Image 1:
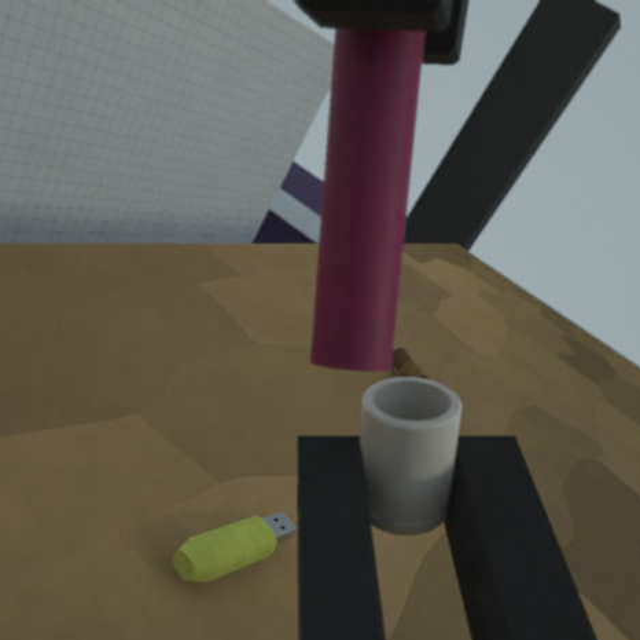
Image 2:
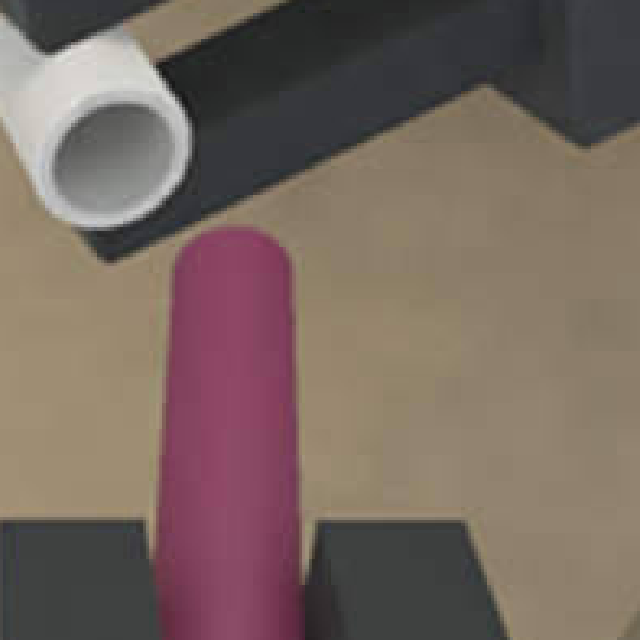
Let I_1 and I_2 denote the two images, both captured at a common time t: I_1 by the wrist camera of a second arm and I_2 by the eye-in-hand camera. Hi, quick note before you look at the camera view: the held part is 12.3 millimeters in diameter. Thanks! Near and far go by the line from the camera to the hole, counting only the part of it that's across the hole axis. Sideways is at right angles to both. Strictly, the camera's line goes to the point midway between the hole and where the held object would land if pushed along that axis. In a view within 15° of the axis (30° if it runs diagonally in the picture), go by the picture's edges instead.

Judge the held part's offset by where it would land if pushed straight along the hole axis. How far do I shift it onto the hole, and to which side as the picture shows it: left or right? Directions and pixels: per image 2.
4.1 mm to the left

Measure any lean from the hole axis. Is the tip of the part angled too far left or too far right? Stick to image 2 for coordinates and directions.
Too far right

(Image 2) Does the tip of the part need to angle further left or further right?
Further left

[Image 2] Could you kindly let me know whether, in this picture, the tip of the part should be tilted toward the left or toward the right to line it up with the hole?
The tip should be tilted toward the left.

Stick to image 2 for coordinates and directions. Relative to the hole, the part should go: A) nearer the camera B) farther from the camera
A

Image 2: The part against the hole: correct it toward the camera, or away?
toward the camera

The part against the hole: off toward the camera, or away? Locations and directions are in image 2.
away
